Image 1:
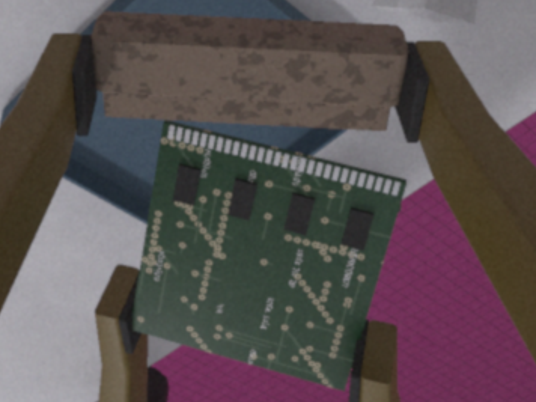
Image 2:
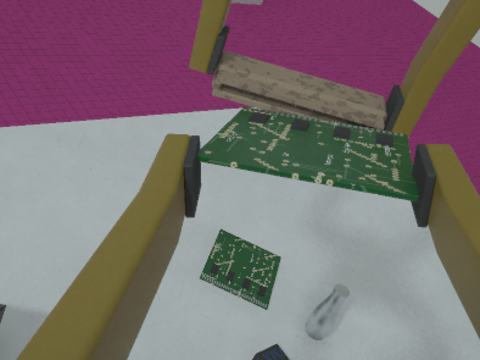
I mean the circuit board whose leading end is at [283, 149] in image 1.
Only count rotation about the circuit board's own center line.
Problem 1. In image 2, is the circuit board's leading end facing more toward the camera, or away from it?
away
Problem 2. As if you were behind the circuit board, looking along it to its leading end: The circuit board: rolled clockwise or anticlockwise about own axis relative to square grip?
clockwise
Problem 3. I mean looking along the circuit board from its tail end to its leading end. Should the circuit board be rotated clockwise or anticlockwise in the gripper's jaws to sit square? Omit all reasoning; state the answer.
anticlockwise
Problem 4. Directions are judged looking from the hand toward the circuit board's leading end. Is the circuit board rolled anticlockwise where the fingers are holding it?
no
